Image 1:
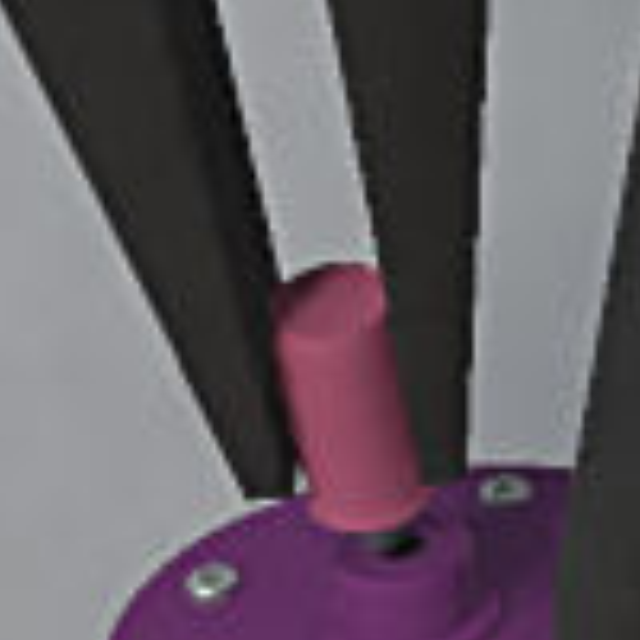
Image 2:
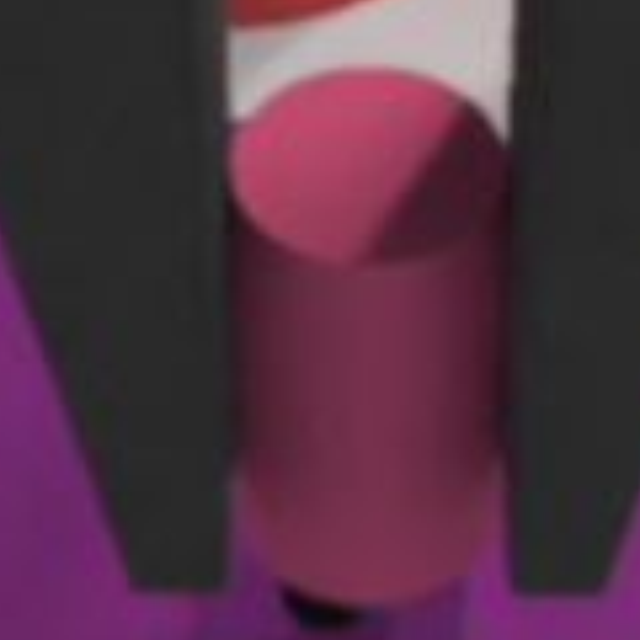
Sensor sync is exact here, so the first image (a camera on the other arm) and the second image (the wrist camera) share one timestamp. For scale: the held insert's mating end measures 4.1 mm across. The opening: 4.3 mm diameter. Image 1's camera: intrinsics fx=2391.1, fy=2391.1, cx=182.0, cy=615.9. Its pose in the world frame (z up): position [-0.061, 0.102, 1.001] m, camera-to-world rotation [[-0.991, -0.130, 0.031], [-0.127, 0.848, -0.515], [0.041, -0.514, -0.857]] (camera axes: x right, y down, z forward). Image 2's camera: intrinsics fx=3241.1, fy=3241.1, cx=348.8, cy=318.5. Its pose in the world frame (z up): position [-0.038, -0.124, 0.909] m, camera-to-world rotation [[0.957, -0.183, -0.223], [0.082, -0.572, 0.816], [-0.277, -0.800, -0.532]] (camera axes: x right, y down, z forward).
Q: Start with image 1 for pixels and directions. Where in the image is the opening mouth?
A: (402, 546)

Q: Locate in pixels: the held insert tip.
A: (381, 536)

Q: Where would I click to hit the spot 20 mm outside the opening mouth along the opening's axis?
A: (378, 340)

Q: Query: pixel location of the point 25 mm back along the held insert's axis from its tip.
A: (332, 308)

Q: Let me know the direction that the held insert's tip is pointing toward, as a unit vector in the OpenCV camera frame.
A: [0.21, 0.72, 0.66]

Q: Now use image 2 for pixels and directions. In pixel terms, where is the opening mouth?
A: (328, 587)

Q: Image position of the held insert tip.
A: (367, 574)

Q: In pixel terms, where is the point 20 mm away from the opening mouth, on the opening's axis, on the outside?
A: (302, 374)

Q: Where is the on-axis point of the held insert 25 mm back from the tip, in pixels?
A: (368, 178)

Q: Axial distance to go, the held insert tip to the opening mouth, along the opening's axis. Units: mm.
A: 1 mm

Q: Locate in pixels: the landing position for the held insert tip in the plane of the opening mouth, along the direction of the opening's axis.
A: (368, 585)

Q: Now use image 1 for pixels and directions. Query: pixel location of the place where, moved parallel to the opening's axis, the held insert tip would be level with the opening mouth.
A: (382, 548)

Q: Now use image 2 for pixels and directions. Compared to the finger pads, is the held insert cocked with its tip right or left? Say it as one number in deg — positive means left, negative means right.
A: 0.0

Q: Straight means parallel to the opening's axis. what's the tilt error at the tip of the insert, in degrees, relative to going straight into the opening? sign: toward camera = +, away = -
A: +11.9°

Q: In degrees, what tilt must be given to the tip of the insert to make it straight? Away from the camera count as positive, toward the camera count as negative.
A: +11.9°

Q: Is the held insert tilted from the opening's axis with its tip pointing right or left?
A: Left

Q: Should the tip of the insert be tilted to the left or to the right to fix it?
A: The tip should be tilted to the right.

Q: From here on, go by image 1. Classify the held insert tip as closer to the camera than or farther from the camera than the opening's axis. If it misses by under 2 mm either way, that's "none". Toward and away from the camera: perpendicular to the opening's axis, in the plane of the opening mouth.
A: none
